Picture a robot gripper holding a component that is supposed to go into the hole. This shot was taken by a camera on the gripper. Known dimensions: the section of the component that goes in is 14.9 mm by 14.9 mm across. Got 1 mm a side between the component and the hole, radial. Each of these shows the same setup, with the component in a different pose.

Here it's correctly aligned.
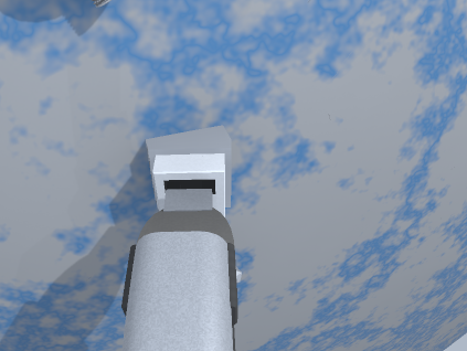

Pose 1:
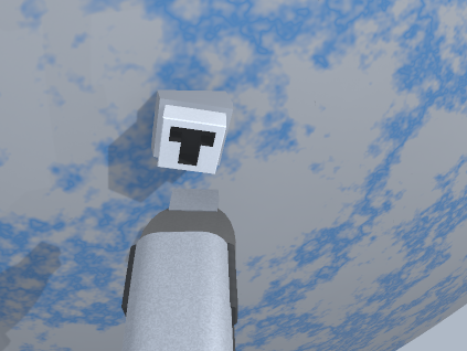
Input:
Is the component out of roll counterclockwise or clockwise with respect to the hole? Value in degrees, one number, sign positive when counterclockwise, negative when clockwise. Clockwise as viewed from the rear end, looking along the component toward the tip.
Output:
11.5
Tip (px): [197, 204]
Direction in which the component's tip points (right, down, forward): [0.02, -0.71, 0.71]
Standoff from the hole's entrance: 26.9 mm

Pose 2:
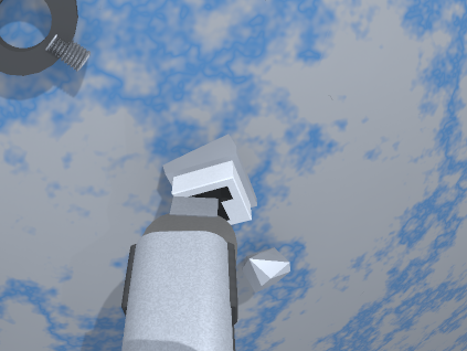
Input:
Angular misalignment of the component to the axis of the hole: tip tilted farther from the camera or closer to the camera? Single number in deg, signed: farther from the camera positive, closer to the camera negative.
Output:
7.5
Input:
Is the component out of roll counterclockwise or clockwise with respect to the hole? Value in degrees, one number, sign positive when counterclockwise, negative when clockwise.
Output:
-21.7
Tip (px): [195, 214]
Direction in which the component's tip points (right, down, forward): [0.00, -0.61, 0.79]
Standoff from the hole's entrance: 10.0 mm

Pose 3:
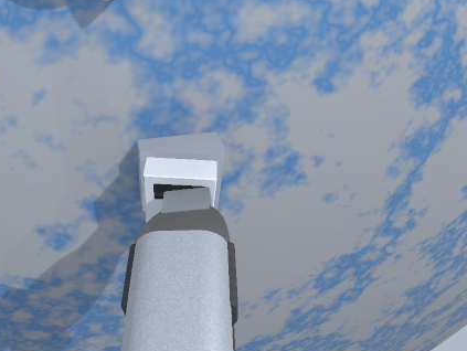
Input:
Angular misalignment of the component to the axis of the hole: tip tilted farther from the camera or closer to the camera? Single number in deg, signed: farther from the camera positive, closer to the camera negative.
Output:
0.0
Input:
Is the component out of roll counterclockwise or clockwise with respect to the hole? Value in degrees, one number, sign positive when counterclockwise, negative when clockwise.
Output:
12.2
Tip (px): [190, 204]
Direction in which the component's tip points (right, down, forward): [-0.05, -0.71, 0.70]
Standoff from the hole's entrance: 0.2 mm

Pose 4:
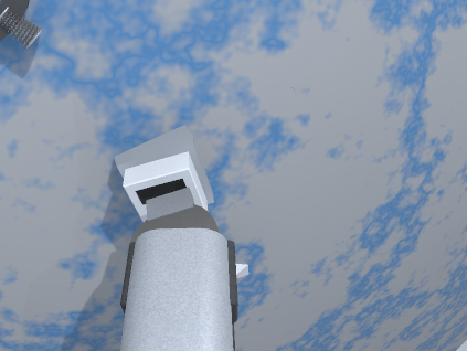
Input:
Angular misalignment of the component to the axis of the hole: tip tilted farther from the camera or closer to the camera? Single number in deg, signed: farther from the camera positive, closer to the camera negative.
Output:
1.6
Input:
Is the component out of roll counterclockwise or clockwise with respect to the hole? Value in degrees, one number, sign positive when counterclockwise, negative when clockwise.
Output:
-1.2
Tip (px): [174, 208]
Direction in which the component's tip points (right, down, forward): [-0.22, -0.66, 0.72]
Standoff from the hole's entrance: 4.0 mm

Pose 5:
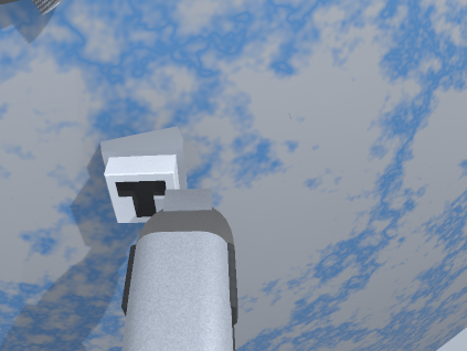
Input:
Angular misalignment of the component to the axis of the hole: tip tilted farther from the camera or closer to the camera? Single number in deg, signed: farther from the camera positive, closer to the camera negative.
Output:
0.0
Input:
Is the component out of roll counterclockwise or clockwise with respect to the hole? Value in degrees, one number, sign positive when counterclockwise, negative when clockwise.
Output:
0.0
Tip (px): [189, 204]
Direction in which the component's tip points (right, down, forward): [-0.05, -0.71, 0.70]
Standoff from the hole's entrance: 2.7 mm

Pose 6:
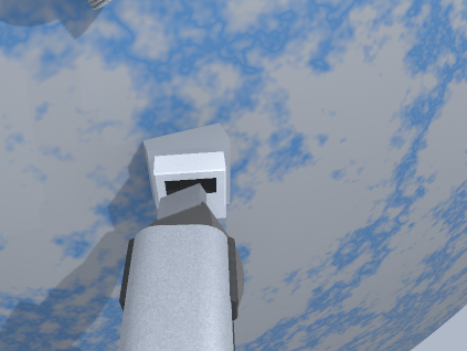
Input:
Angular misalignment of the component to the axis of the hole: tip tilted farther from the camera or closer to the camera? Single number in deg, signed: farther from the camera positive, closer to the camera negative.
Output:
1.2
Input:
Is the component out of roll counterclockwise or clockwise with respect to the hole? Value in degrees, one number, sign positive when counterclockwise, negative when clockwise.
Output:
24.9
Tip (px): [190, 204]
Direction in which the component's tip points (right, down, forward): [-0.05, -0.71, 0.70]
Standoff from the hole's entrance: 3.3 mm

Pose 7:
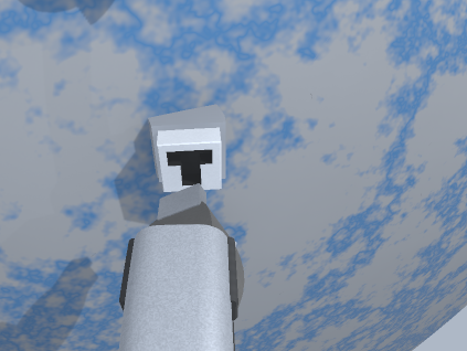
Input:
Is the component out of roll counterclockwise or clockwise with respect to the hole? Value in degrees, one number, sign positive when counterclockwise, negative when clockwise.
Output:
25.4
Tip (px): [190, 204]
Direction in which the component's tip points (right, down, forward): [-0.05, -0.71, 0.71]
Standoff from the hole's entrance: 21.8 mm
